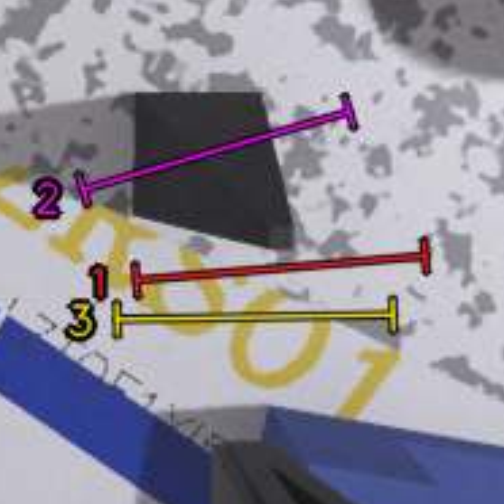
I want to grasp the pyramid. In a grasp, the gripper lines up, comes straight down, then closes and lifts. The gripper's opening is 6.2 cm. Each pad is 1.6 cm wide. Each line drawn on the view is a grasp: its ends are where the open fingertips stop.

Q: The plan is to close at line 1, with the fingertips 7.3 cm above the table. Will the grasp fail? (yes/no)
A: no
